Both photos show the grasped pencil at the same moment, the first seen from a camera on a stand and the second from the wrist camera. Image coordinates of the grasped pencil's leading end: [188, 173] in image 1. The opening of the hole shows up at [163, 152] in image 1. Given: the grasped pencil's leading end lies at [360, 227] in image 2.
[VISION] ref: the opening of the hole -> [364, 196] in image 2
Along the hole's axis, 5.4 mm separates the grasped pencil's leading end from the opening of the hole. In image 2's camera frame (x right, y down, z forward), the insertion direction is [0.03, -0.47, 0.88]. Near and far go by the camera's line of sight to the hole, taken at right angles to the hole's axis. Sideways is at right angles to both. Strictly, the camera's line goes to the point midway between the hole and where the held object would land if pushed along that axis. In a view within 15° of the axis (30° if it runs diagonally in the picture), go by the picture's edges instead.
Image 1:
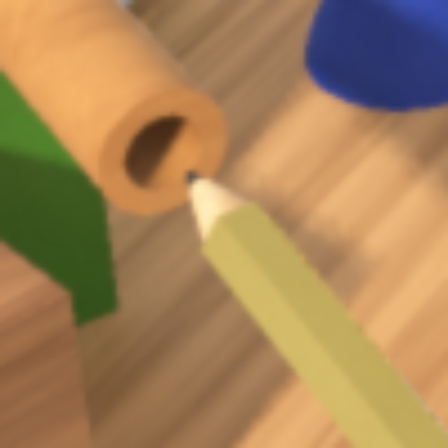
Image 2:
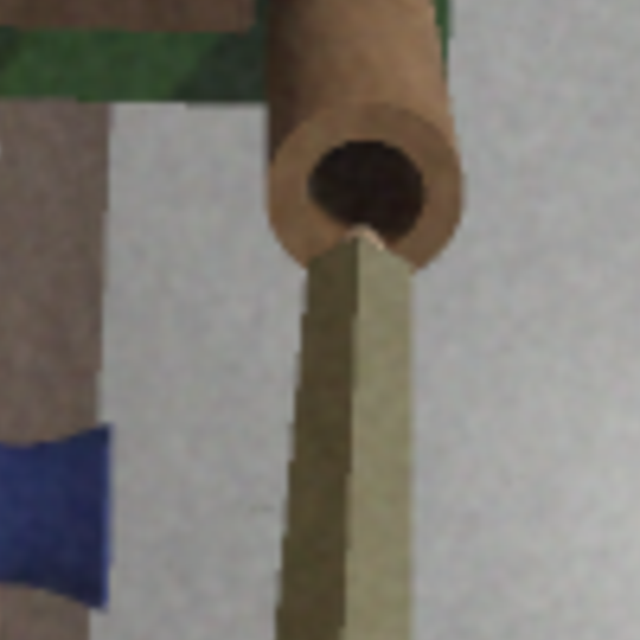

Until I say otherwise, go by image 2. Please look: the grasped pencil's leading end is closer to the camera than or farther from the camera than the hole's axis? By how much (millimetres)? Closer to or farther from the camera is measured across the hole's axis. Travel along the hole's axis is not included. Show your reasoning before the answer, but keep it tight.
Image 2: leading end at [360, 227], hole at [364, 196]
Image 1: leading end at [188, 173], hole at [163, 152]
Let g be the gap along the axis, d the offset away from image 2's camera, and s the offset to the right in image 2
s ≈ -0.6 mm
In image 2 it looks 3.0 mm out along the axis: 0.38 g + 0.92 d = 3.0
In image 1 it looks 4.3 mm out along the axis: 0.66 g + 0.26 d - 0.7 s = 4.3
Solving: g = 5.5 mm, d = 1.0 mm
Answer: Farther, 1.0 mm

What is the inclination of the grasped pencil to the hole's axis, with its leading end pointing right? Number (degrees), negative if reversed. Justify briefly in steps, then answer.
Leading end at [360, 227]
50 mm back along its center line: [350, 470]
If it were straight, that would be at [380, 478]
The difference has a component of 28.3 px left
At about 12.75 px/mm, that's 28.3 / 12.75 = 2.2 mm
Its rear end leans asin(2.2 / 50) = 3° that way, so its leading end points right
Answer: 3

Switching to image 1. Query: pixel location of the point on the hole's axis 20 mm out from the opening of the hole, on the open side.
[230, 229]

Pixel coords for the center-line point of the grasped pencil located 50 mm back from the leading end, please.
[369, 399]

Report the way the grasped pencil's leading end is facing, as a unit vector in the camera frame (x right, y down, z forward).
[-0.46, -0.57, 0.68]

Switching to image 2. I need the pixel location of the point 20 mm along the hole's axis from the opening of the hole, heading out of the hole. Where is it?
[371, 280]

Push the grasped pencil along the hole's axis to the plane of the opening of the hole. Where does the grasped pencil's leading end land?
[359, 206]

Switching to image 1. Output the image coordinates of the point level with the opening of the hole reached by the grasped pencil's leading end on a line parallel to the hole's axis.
[170, 153]
